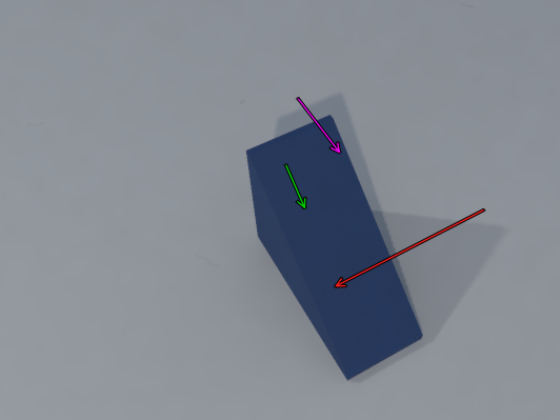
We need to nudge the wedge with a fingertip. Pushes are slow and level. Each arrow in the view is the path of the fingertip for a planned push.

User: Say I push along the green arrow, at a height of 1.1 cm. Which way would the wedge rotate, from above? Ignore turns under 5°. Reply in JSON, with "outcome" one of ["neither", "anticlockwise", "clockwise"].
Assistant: {"outcome": "neither"}
